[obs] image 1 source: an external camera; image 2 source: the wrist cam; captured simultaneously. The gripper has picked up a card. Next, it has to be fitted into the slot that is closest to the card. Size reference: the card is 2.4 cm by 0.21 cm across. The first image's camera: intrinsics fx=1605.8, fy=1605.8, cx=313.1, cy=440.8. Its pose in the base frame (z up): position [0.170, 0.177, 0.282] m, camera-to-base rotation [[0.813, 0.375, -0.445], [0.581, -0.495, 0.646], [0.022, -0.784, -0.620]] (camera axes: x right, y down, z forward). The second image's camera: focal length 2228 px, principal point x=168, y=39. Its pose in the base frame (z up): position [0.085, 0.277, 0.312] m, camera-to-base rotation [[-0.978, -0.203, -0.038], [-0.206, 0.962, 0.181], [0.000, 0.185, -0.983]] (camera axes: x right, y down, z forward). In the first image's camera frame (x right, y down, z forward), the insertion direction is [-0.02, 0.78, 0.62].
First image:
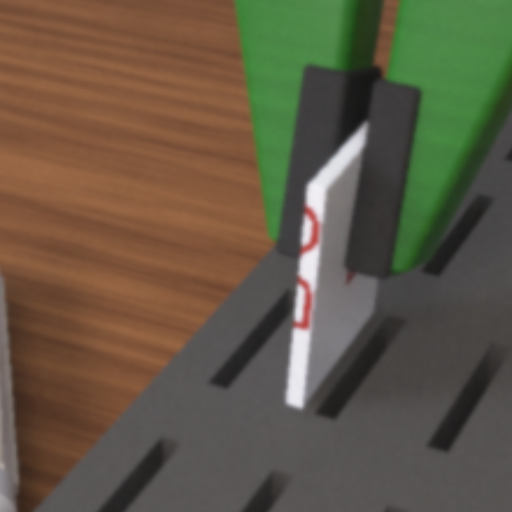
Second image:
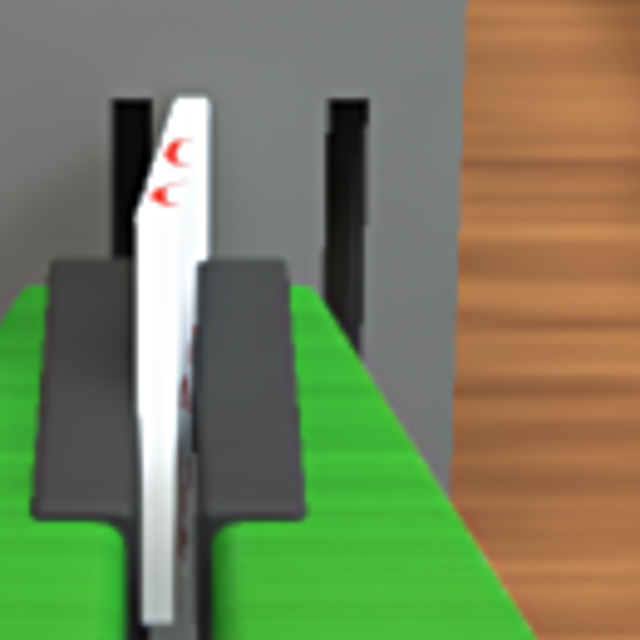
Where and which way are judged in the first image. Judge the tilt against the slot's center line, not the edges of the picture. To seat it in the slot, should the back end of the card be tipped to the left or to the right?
left

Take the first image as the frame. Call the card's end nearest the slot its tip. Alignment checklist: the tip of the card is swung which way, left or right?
left
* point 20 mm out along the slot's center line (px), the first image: x=369, y=233

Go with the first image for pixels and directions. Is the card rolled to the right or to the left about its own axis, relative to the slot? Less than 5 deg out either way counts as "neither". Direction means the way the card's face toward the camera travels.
neither
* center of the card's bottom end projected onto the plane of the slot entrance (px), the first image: x=331, y=358

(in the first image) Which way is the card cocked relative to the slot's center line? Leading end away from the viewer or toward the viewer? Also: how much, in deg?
2 deg away

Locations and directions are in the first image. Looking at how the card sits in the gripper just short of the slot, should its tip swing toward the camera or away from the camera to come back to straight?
Its tip should swing 2° toward the camera.
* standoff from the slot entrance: 0 mm

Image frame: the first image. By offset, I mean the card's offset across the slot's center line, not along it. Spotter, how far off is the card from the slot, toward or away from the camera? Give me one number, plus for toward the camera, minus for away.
-1 mm

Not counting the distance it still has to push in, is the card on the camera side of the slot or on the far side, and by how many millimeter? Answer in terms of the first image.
On the far side, 1 mm.

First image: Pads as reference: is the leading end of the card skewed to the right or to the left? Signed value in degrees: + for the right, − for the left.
-4
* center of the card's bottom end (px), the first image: x=331, y=356
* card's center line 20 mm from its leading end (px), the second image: x=172, y=357
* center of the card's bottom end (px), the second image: x=192, y=266
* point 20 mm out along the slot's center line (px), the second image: x=126, y=361
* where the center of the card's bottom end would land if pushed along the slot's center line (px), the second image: x=192, y=265
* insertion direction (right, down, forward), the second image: [0.00, -0.18, 0.98]
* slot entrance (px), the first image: x=362, y=365
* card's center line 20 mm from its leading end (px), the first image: x=347, y=227
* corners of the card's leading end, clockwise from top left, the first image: x=359, y=308, x=373, y=313, x=301, y=409, x=286, y=404
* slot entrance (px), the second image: x=131, y=269
